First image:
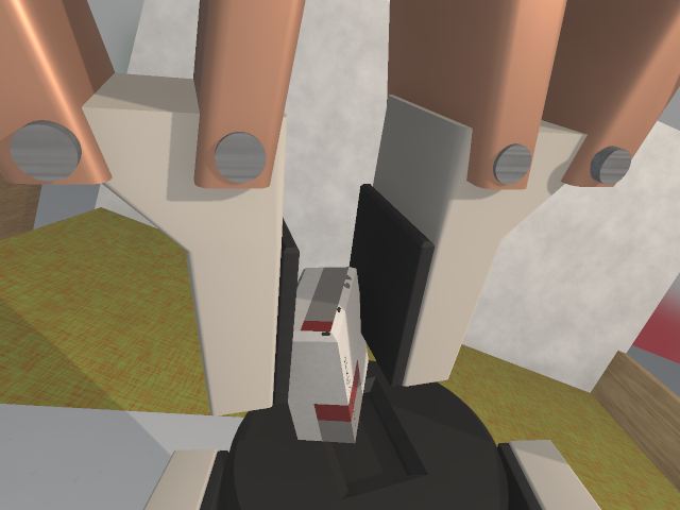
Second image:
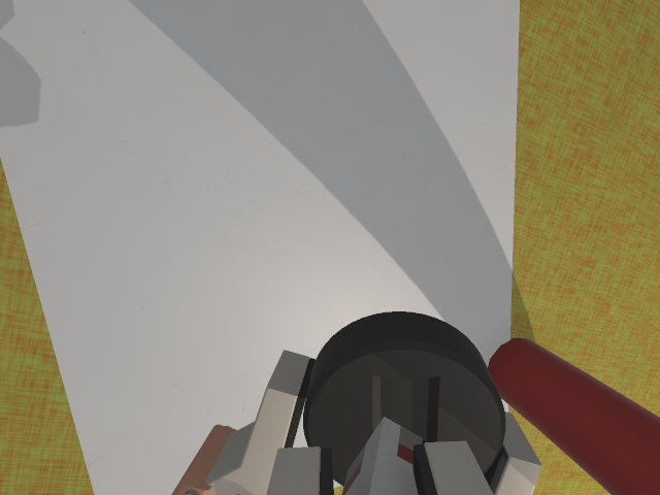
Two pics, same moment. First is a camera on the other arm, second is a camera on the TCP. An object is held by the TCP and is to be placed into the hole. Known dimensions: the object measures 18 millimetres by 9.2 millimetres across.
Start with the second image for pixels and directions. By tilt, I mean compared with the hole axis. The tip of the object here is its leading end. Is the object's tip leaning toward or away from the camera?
It's leaning away from the camera.
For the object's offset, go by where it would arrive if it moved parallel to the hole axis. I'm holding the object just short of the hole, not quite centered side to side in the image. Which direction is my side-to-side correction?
Rightward.
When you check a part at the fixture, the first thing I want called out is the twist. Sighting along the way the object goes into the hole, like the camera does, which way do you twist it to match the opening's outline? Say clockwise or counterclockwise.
counterclockwise
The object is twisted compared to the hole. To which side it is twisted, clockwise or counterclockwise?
Clockwise
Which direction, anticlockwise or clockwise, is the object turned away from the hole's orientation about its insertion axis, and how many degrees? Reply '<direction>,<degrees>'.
clockwise,28
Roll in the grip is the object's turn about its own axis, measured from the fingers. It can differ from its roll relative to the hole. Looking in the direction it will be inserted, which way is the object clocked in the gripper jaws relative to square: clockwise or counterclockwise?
Clockwise
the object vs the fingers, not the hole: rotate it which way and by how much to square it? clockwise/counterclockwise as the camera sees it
counterclockwise, 28°
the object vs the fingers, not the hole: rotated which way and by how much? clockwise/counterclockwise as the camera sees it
clockwise, 28°
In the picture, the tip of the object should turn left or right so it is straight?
left
